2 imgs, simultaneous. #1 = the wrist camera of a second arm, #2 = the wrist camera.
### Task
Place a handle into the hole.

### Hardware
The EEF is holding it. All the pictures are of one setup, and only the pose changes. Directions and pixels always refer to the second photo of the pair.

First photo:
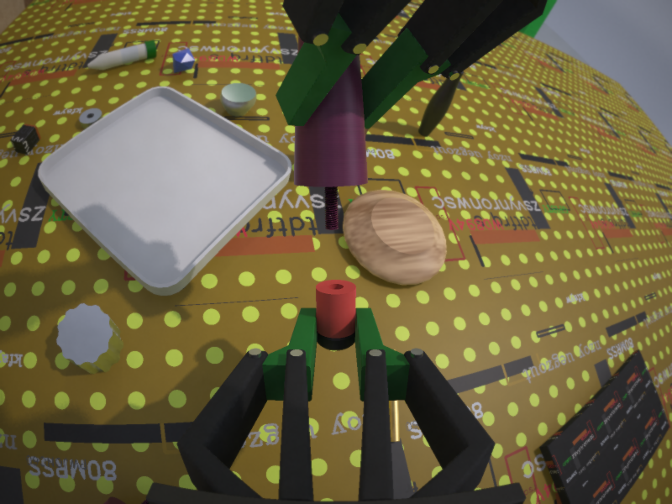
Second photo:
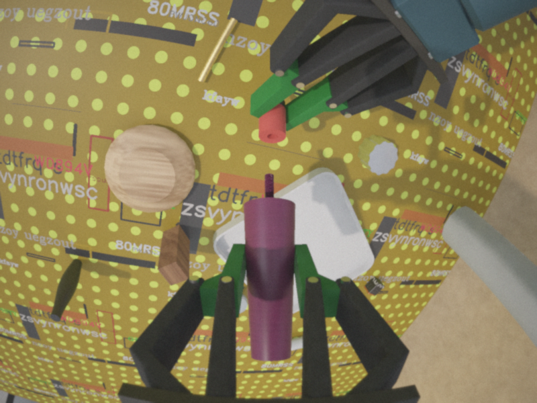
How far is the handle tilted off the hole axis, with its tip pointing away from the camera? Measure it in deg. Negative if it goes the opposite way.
0
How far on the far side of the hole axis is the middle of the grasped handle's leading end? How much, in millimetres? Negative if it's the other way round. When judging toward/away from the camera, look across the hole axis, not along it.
4.8

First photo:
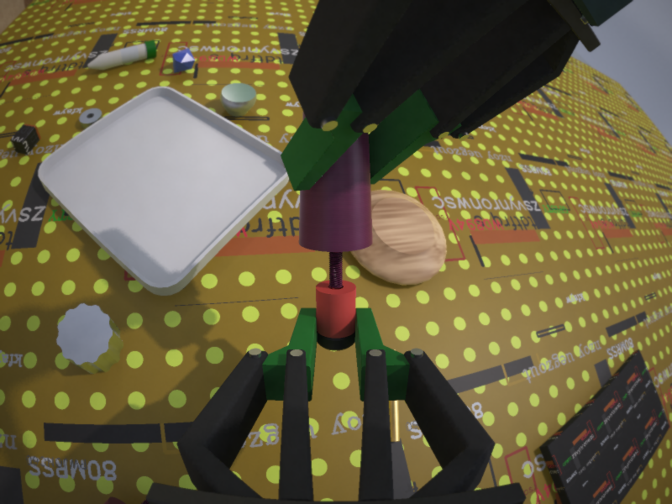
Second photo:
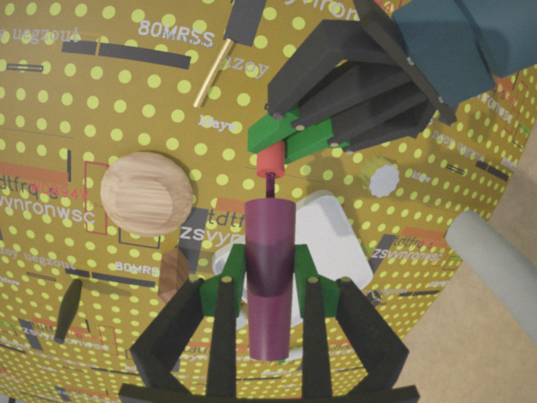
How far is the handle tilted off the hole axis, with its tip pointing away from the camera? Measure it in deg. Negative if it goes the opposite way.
0
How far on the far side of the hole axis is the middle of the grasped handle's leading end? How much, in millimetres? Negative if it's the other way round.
0.0

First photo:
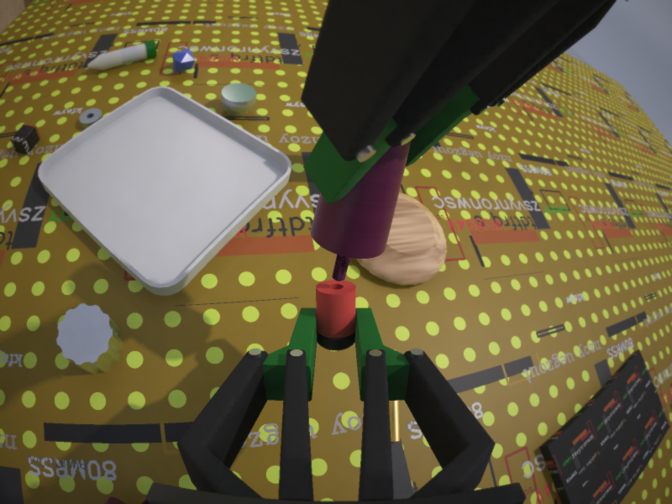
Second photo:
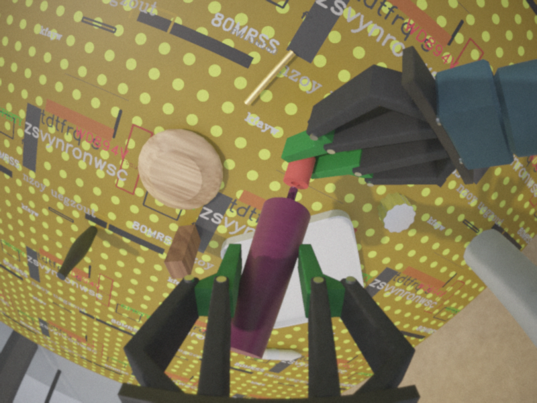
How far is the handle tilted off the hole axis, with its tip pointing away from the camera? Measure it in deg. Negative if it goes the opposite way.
19
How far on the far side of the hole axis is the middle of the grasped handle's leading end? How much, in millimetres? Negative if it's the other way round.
-1.6

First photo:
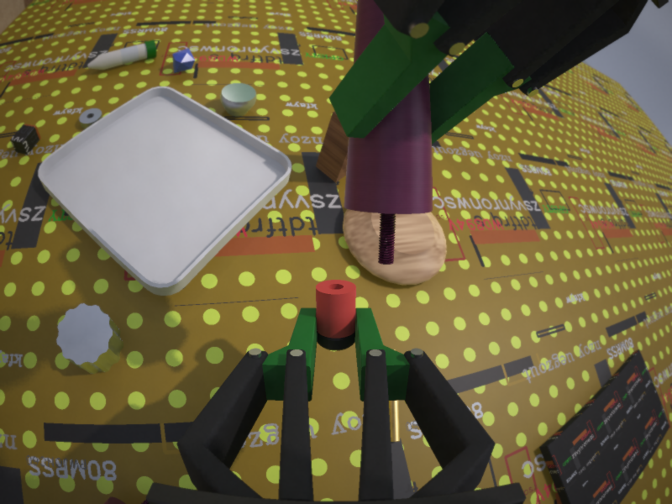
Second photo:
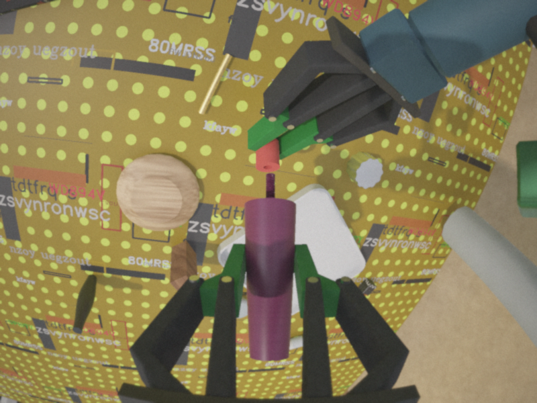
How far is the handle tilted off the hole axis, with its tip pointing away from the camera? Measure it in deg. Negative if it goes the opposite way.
-1
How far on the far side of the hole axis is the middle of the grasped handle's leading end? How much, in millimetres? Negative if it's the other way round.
-30.5

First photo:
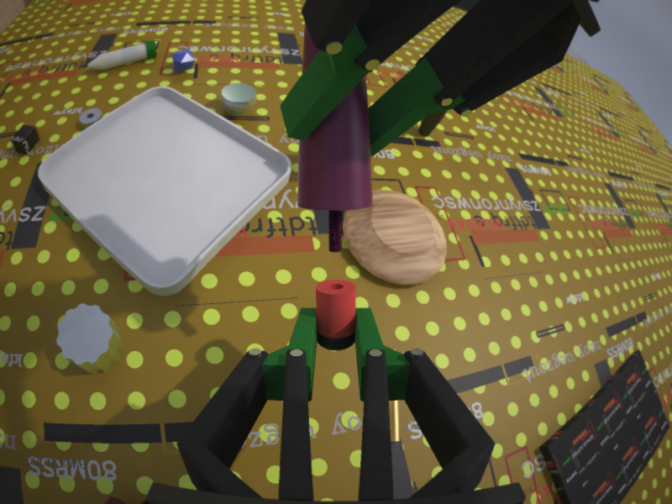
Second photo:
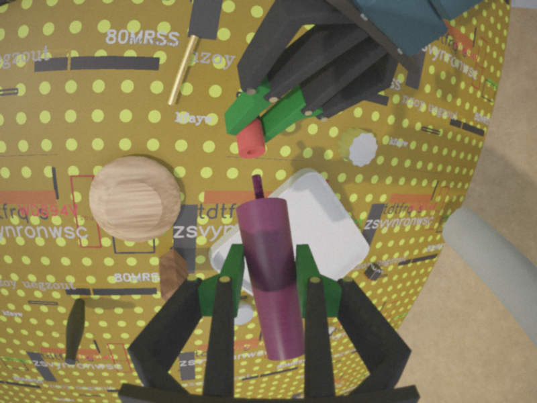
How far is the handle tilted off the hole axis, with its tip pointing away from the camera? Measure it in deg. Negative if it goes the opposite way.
0
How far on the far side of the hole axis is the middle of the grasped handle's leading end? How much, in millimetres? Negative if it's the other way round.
0.2
